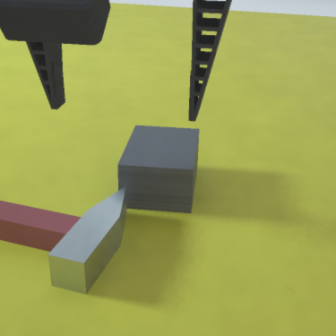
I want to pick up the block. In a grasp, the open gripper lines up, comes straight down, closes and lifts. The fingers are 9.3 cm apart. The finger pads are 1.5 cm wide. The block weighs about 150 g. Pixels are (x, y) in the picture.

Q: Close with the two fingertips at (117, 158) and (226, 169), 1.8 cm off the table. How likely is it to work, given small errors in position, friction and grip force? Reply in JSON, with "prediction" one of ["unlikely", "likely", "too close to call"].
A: {"prediction": "likely"}
